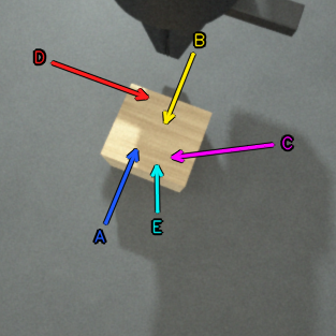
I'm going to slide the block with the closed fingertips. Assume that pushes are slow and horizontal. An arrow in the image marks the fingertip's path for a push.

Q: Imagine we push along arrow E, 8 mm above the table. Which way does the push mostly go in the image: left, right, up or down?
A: up

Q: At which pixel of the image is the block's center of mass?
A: (157, 141)

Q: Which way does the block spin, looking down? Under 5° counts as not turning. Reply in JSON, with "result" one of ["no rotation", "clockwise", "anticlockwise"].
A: {"result": "no rotation"}
